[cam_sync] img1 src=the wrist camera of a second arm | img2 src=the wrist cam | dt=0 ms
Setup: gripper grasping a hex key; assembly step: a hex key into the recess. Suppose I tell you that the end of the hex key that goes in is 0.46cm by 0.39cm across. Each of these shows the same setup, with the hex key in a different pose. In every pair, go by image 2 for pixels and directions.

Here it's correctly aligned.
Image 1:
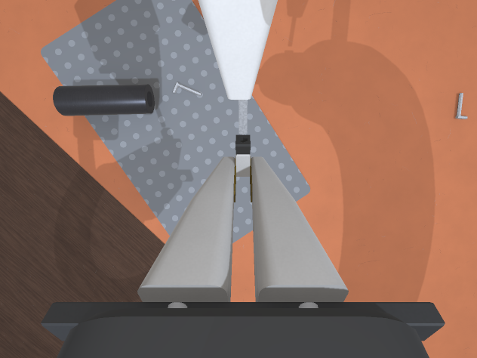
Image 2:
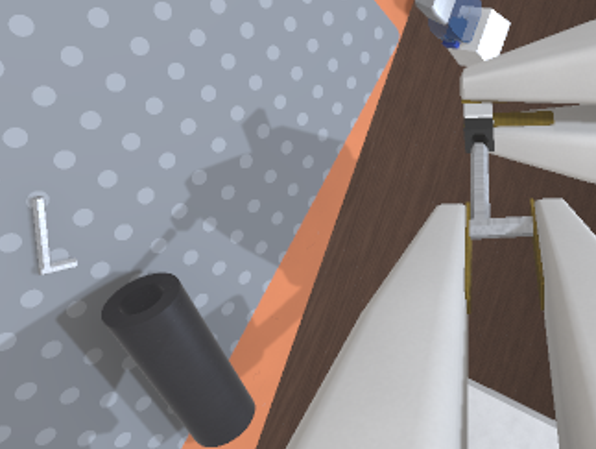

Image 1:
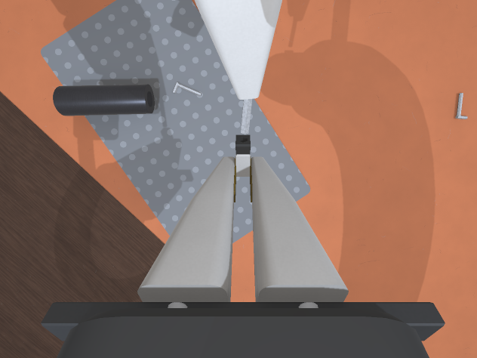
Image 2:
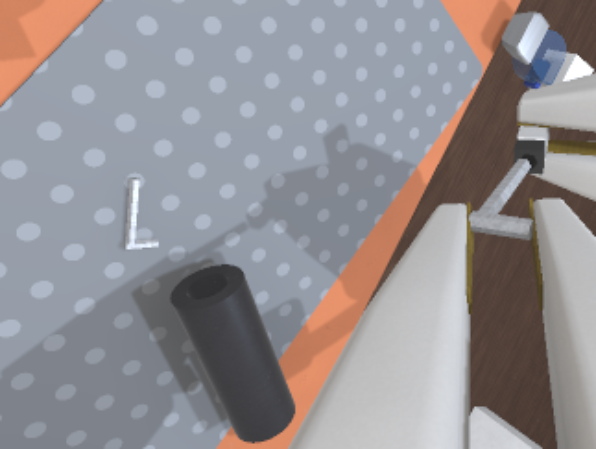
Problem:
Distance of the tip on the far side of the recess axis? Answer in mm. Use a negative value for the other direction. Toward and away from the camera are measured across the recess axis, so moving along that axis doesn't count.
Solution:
-0.5
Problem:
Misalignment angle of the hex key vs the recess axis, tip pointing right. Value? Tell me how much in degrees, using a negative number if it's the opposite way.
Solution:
11.0
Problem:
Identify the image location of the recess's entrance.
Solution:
(528, 161)
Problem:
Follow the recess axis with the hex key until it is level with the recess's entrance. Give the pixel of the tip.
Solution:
(524, 159)

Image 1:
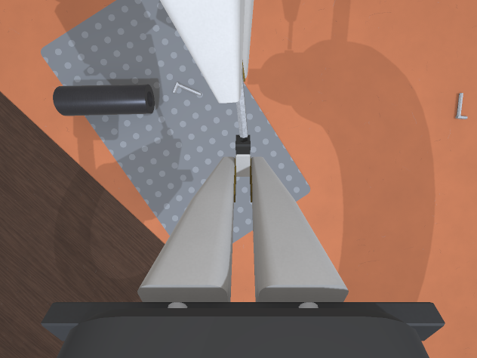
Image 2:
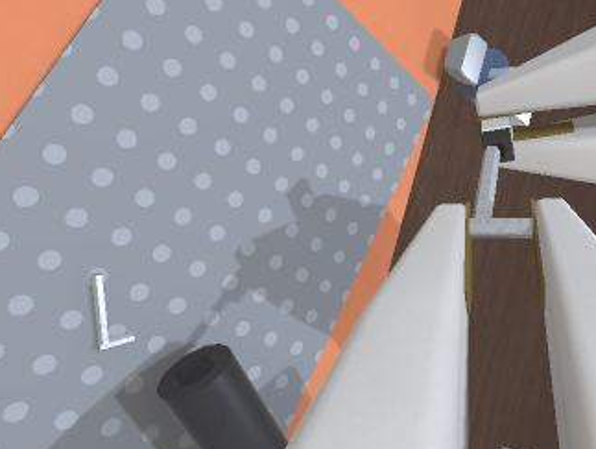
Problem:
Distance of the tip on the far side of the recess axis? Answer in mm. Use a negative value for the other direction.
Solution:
-0.3
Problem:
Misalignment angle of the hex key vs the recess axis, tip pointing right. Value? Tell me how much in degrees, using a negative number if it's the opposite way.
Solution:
4.4
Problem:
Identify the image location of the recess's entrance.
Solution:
(497, 151)
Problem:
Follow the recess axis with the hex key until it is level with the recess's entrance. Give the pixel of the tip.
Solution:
(492, 150)

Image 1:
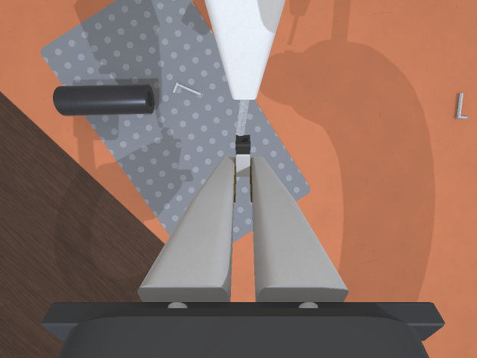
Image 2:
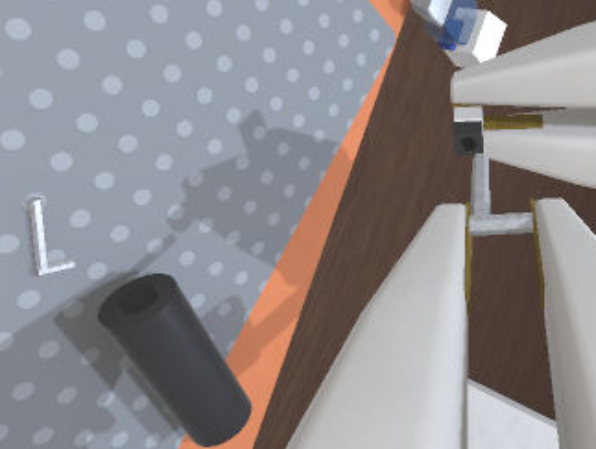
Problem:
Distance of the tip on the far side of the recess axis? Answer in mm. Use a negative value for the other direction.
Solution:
1.3
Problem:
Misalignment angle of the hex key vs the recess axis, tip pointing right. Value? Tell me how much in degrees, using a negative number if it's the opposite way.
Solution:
0.8
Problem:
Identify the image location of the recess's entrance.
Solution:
(468, 144)
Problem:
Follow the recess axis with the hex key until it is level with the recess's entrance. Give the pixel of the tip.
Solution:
(480, 148)

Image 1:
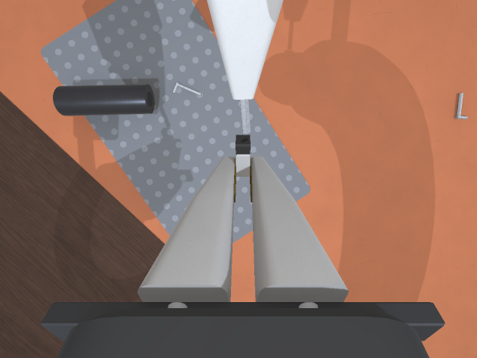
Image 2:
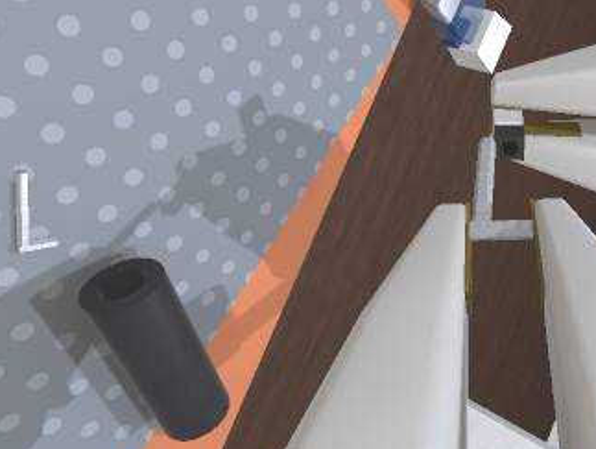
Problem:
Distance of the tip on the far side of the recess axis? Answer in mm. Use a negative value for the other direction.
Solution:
-2.5
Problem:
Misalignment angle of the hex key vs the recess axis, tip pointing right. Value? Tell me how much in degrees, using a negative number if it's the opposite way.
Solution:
3.9
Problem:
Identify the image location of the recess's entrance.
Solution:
(509, 148)
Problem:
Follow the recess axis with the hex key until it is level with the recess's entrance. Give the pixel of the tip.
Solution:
(487, 142)

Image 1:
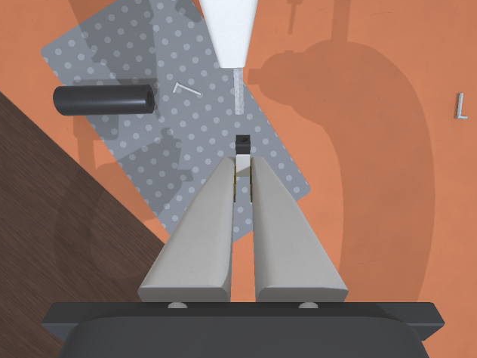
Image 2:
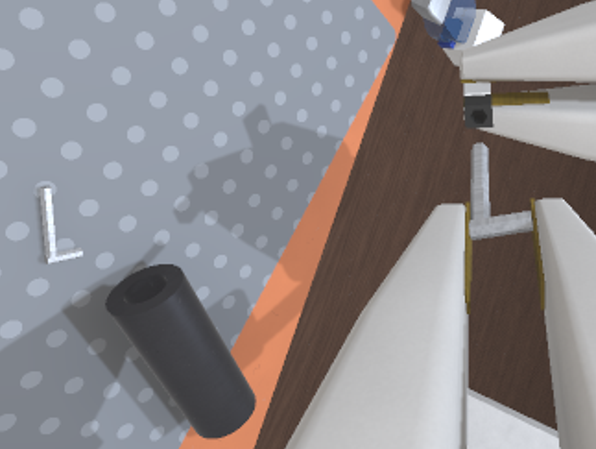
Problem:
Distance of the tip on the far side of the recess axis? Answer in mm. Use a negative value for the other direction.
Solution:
1.8
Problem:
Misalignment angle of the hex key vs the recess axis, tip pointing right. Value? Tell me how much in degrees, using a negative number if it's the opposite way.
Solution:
0.8
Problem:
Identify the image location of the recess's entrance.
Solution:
(478, 116)
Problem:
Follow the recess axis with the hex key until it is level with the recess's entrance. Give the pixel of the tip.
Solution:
(478, 122)
